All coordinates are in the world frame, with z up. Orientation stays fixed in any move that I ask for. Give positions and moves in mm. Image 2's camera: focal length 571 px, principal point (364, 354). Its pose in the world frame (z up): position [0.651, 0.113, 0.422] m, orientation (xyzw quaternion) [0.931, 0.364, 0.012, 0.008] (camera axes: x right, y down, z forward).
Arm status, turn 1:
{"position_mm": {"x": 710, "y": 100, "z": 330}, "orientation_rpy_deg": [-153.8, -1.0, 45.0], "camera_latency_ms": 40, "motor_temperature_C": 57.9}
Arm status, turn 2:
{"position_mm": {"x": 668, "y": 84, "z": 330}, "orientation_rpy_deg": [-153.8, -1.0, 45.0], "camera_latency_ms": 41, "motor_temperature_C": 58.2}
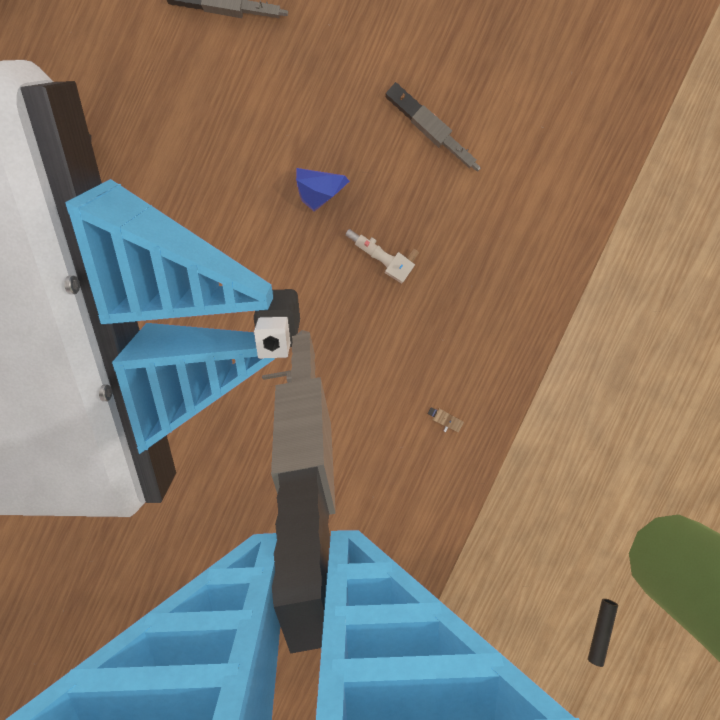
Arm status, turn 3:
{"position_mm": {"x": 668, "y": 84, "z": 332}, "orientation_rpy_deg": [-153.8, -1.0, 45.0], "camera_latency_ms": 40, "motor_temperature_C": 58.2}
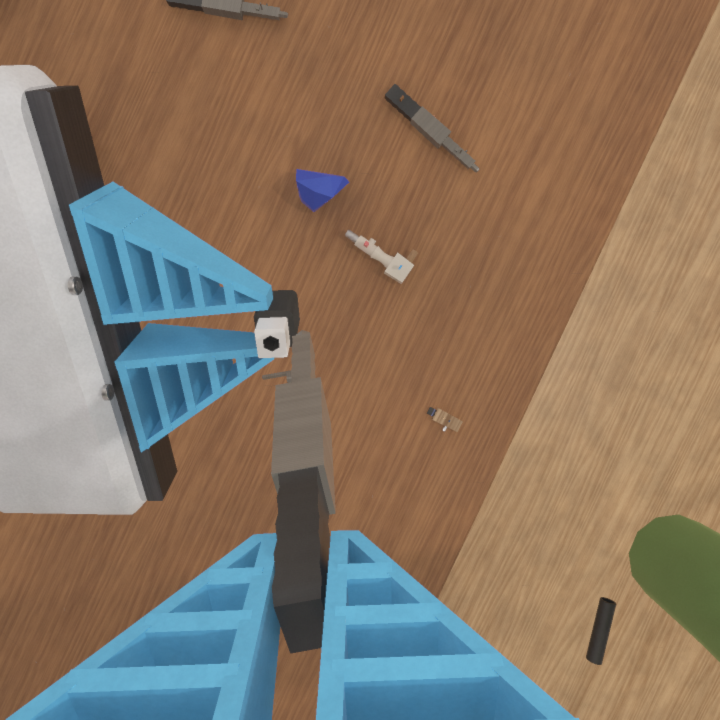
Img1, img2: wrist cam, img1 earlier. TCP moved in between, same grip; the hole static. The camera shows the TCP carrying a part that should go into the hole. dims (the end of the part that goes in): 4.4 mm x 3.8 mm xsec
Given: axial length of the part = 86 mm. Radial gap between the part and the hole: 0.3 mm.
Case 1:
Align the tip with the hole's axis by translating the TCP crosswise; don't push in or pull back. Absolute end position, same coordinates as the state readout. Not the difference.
{"x": 664, "y": 75, "z": 330}
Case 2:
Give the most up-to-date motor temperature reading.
58.2 C
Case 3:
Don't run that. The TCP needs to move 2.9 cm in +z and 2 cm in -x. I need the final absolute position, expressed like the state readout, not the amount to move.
{"x": 648, "y": 84, "z": 361}
